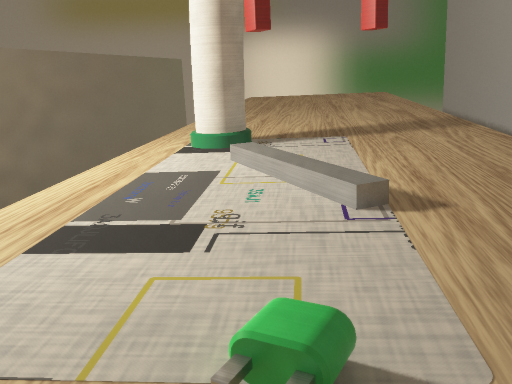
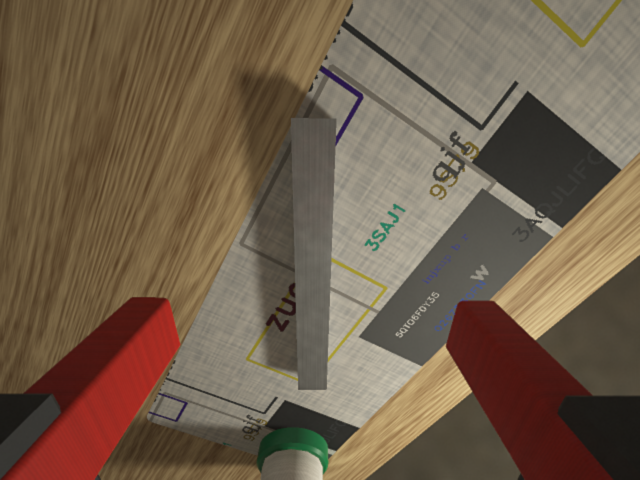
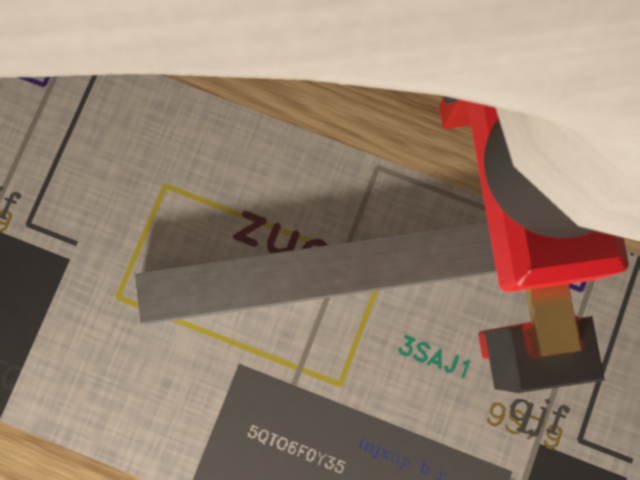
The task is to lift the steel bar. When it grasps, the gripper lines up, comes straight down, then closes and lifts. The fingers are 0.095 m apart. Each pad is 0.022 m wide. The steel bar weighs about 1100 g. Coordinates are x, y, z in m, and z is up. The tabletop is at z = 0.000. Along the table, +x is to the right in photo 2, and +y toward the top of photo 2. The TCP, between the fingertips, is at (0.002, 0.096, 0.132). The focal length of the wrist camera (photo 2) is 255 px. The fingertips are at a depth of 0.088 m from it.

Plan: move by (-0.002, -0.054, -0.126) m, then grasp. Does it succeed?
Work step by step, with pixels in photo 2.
Open fingertips: (259, 273) and (367, 274)
Their height above the table: 0.006 m
Way in: clear.
The fingers overlap it by 0.013 m from their tips.
Width at the pads: 0.029 m
Once gripped, the pads press on it head-on.
Weight: about 1100 g
Center of mass: (313, 279), 0.004 m horizontally from the middle of where it's gripped
The pads can hold that.
Answer: Yes
